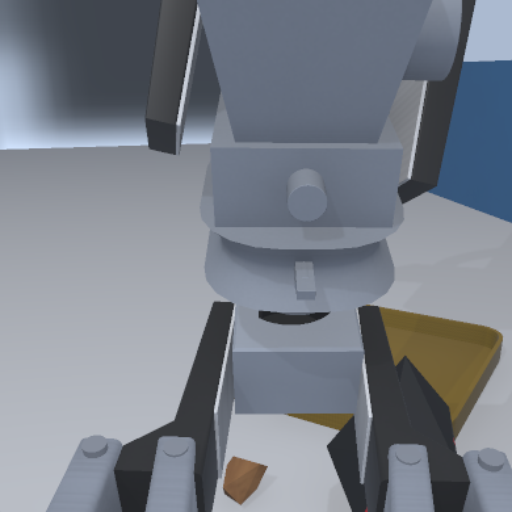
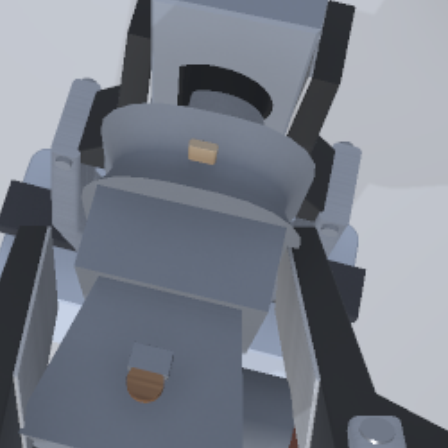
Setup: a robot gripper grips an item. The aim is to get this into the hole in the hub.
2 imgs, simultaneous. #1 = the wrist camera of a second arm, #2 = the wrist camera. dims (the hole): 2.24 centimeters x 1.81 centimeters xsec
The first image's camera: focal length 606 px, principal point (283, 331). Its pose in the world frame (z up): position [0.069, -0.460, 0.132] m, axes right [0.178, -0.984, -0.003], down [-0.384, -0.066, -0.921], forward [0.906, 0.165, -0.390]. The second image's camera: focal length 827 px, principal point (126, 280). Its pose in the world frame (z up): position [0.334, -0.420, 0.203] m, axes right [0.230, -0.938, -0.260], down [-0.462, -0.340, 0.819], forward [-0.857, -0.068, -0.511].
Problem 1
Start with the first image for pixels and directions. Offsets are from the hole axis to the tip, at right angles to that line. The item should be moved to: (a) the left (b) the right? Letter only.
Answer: a
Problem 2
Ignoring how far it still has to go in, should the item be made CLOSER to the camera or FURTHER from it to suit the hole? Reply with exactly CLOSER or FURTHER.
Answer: FURTHER
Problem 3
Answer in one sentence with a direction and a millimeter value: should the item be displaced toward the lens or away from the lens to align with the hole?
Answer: It should be displaced 2.1 mm away from the lens.
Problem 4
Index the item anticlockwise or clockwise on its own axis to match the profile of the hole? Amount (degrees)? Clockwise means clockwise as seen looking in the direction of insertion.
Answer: 0 deg
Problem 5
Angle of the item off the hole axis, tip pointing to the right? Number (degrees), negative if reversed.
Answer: 0
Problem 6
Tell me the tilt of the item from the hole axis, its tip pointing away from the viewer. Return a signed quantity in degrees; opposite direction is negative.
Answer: 0
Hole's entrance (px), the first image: (289, 295)
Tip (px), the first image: (296, 292)
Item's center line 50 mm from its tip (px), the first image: (303, 79)
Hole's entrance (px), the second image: (214, 97)
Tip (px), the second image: (218, 115)
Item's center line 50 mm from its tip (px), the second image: (160, 346)
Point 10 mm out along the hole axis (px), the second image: (203, 140)
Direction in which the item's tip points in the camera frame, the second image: [0.25, -0.93, 0.26]
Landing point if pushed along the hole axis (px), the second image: (220, 104)
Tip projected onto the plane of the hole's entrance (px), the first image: (295, 300)
